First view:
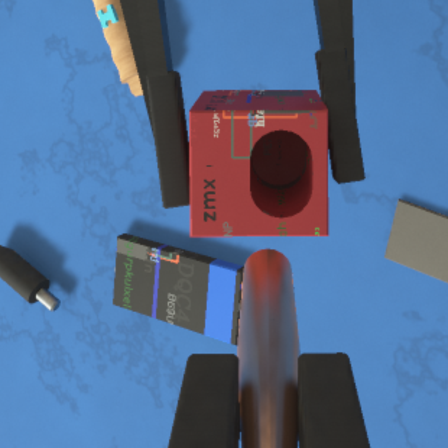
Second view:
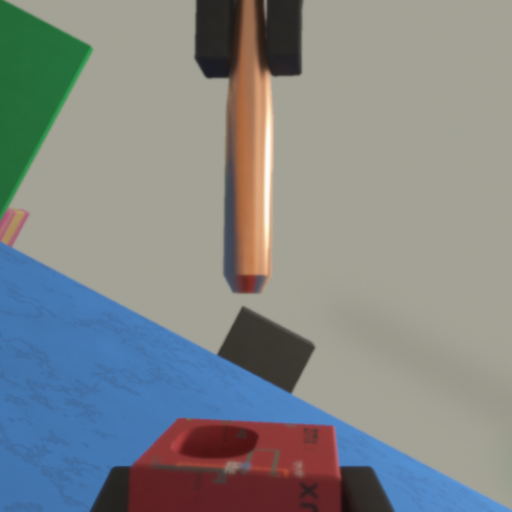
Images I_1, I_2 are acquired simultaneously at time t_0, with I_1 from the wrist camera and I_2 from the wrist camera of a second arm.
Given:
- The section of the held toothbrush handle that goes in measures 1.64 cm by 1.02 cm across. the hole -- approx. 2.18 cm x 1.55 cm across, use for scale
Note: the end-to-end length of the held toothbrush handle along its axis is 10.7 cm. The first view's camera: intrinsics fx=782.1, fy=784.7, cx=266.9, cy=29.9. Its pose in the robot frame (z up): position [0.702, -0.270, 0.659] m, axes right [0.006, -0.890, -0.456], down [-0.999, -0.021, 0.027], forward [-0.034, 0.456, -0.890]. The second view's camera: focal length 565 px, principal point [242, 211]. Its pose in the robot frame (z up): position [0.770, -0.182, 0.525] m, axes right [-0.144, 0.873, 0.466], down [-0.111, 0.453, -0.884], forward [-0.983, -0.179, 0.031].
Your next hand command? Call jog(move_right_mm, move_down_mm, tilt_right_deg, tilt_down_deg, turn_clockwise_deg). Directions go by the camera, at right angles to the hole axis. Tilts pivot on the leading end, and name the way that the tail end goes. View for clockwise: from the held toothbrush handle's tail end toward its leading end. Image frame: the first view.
jog(3.4, -16.8, 0, 0, 0)

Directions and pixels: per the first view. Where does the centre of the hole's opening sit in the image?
[281, 174]

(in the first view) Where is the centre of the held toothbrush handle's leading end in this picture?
[267, 281]

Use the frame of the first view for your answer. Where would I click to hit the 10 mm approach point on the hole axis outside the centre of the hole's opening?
[282, 183]

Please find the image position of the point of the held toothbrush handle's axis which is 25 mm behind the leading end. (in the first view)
[268, 330]

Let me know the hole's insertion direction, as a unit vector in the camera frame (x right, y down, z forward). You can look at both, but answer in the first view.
[0.00, -0.03, 1.00]

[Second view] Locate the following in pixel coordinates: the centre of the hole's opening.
[216, 440]

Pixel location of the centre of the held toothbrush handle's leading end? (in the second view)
[247, 292]

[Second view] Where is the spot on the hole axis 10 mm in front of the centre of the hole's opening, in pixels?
[217, 386]

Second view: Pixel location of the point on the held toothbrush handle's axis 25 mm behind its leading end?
[249, 182]

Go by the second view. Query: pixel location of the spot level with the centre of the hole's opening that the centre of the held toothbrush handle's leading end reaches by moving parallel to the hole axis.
[245, 418]

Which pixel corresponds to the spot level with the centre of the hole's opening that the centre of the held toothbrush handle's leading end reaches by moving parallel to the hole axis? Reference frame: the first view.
[267, 242]

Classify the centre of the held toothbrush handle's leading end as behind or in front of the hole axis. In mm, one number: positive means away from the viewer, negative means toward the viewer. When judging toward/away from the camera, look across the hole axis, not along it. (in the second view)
+16.1

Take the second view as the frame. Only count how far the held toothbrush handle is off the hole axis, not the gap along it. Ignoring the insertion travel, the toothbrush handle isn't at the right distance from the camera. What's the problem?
It's too far from the camera.
